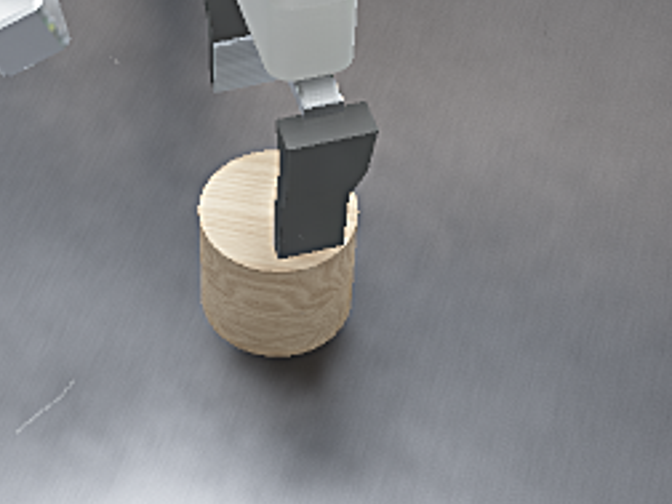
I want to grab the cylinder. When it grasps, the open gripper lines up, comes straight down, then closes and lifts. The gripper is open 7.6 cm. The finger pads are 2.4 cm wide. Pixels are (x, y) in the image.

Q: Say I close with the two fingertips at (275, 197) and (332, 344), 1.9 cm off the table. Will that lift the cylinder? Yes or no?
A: Yes
